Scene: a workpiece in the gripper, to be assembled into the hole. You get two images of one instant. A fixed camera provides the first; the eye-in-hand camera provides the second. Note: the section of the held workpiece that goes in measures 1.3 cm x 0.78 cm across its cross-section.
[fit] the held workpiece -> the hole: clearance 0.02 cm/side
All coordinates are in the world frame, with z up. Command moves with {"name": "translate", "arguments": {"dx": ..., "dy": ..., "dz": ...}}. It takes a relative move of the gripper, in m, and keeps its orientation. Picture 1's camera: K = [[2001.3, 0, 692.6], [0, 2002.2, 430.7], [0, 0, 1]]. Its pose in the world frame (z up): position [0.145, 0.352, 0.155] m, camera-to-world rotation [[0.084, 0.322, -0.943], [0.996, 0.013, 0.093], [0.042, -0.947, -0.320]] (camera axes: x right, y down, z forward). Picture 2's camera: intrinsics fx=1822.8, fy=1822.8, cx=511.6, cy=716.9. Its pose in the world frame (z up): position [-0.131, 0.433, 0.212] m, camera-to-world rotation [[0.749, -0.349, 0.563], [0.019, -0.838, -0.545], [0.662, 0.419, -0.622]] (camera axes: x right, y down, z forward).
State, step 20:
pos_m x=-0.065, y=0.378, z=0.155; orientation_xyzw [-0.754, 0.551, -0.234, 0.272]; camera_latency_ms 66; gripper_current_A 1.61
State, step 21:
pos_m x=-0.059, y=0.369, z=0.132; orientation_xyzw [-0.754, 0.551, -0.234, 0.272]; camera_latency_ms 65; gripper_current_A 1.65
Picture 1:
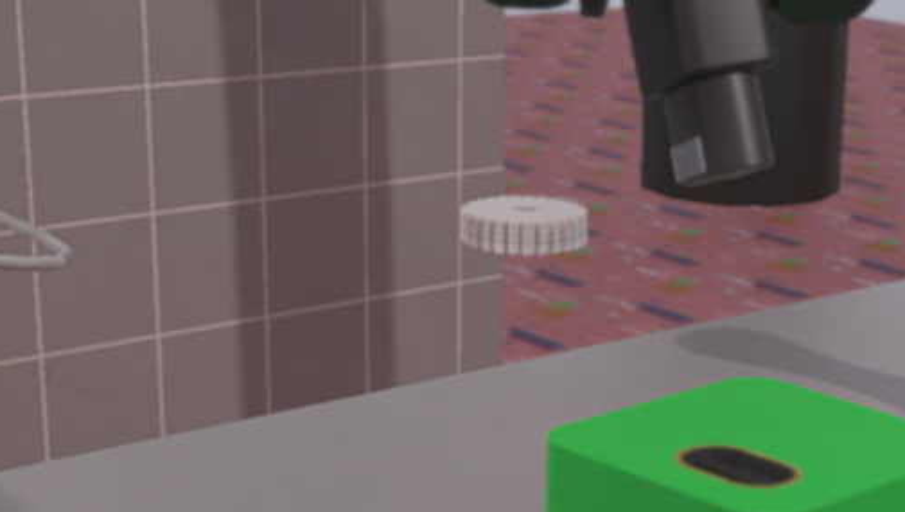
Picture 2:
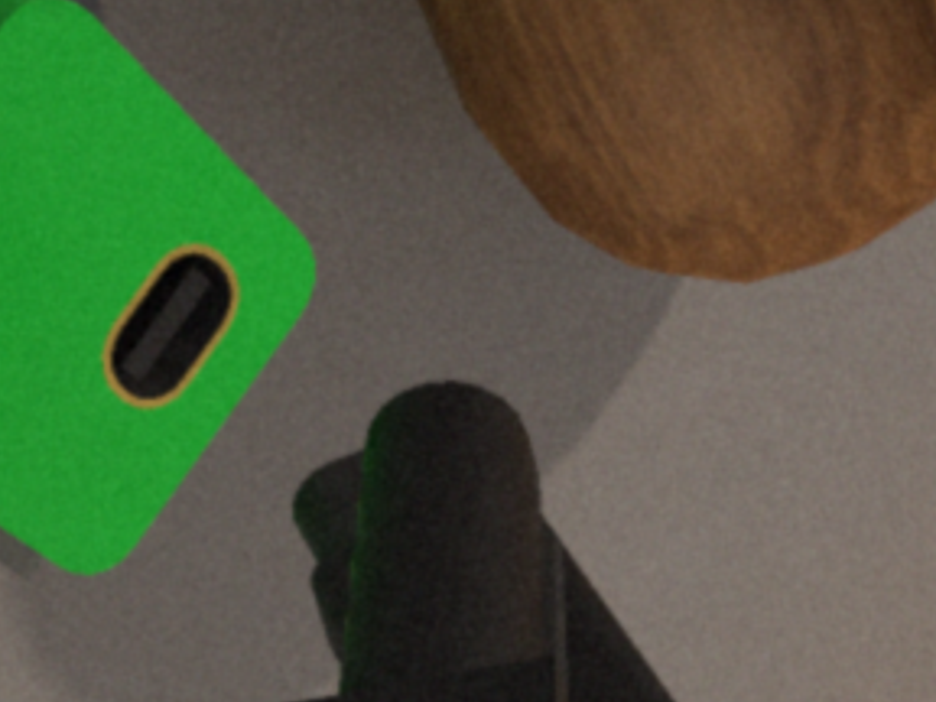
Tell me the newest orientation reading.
[-0.754, 0.551, -0.234, 0.272]

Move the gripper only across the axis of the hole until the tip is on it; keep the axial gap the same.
{"name": "translate", "arguments": {"dx": 0.003, "dy": 0.002, "dz": 0.000}}
